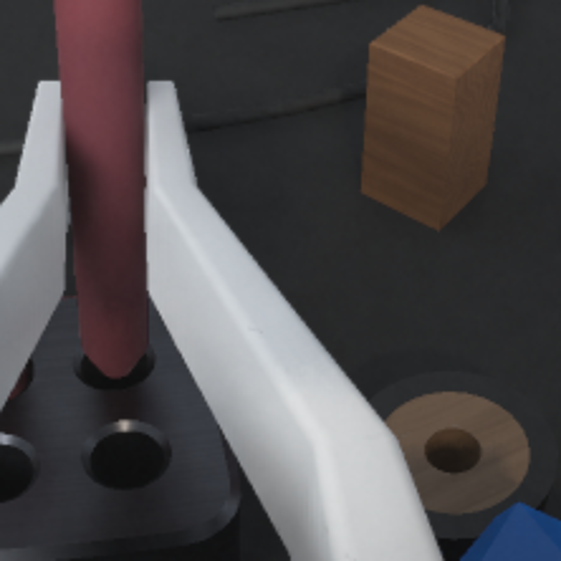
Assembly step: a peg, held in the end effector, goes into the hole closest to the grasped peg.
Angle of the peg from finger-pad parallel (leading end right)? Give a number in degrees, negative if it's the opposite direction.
+2

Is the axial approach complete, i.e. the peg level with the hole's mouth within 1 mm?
yes

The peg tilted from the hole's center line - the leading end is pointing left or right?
left
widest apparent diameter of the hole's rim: 69 px
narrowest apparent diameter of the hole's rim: 50 px
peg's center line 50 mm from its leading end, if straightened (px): x=92, y=148
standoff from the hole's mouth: 0.09 cm

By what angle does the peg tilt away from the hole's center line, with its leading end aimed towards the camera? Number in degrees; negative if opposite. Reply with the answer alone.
-3

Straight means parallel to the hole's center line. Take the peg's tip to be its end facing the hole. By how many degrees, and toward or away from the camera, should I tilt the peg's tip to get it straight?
3 degrees, toward the camera.
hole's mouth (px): x=113, y=360
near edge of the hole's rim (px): x=116, y=386
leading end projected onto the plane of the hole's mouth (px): x=116, y=368
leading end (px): x=116, y=365
